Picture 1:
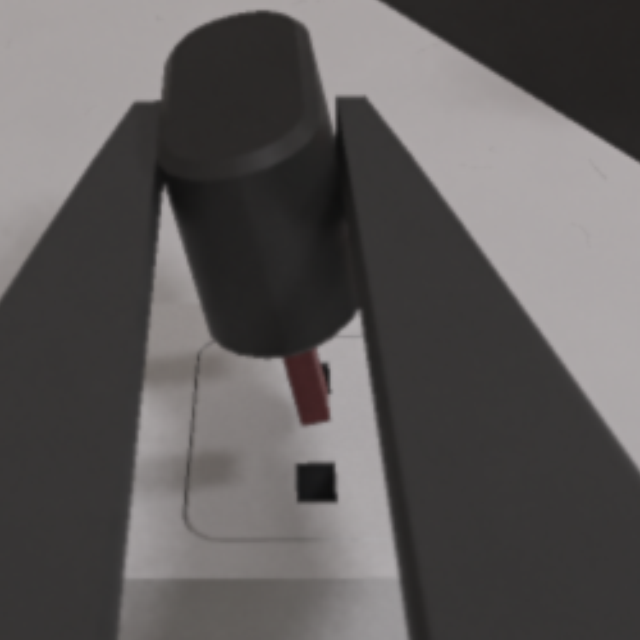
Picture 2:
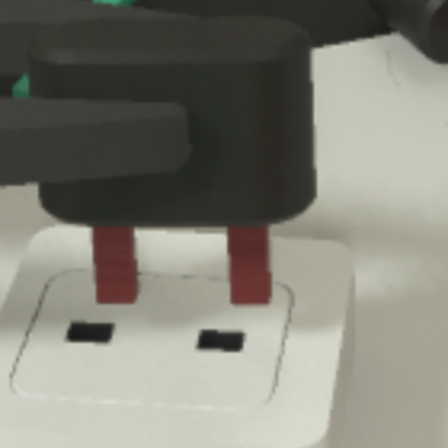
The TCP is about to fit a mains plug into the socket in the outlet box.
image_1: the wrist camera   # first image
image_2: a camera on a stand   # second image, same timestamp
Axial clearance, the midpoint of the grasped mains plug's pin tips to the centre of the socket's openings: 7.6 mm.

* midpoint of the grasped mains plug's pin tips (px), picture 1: (310, 357)
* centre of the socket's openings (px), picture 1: (314, 427)
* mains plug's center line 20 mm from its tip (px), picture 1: (278, 240)
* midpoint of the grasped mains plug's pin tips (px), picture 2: (184, 300)
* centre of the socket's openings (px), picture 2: (155, 336)
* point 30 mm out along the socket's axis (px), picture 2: (143, 185)
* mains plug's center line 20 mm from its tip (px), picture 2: (177, 186)
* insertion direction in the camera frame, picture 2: [0.03, 0.84, 0.54]
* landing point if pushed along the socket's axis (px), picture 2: (187, 337)
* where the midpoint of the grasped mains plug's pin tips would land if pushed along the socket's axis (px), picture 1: (311, 402)
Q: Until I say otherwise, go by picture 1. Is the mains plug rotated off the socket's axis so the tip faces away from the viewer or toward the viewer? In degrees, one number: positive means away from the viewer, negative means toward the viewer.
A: +2.9
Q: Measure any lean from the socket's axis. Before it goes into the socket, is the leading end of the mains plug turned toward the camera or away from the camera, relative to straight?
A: away
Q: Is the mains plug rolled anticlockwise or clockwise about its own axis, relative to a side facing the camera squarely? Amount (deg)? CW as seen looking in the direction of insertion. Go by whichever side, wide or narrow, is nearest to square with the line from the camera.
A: 6.6 degrees clockwise
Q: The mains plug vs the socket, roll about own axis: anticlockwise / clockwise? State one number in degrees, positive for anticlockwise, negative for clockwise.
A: +1.6
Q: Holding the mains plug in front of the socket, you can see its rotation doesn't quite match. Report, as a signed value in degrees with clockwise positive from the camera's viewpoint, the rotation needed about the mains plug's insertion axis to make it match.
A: +1.6 degrees
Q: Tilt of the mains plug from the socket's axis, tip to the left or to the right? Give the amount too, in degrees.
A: 12.3 degrees right
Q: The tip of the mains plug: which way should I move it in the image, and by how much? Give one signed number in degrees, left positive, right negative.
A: 12.3°
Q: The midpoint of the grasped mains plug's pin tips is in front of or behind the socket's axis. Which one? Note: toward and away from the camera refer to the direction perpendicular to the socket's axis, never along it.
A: behind
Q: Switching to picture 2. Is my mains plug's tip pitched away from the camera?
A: No.
